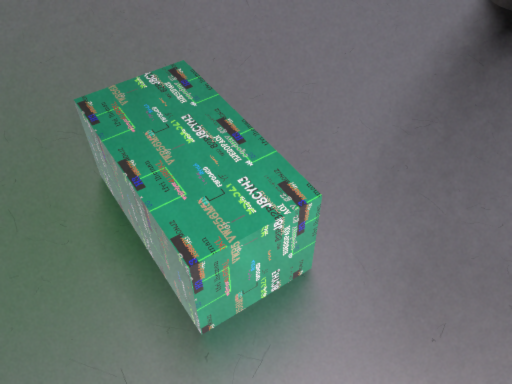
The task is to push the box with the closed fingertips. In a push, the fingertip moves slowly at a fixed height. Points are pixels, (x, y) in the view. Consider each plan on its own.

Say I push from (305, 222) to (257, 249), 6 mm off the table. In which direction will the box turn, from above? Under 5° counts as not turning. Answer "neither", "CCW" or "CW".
CW

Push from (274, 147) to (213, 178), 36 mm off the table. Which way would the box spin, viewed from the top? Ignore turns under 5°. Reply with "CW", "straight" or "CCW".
straight

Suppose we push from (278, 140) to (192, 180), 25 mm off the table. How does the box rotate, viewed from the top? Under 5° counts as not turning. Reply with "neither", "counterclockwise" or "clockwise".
counterclockwise

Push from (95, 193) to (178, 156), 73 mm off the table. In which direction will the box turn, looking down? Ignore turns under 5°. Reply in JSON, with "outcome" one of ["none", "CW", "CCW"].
{"outcome": "none"}

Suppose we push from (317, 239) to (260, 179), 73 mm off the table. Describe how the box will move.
It slides, and turns counterclockwise by about 10° (seen from above).
